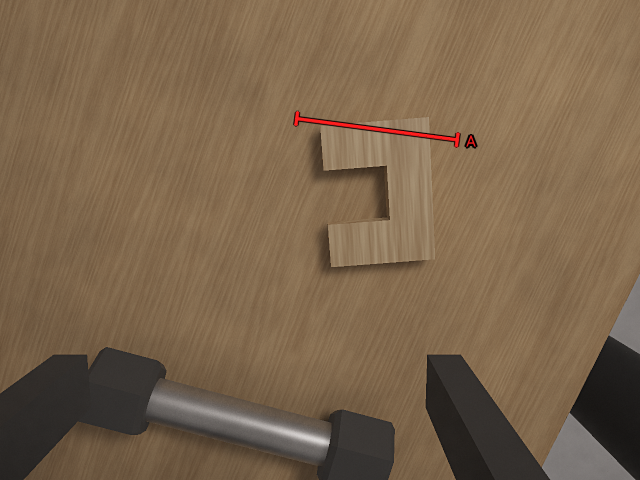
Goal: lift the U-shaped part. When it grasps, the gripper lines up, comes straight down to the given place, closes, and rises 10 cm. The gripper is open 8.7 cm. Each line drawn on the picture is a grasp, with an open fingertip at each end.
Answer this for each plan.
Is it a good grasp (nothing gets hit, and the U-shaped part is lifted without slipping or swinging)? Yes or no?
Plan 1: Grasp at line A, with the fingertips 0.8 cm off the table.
Yes
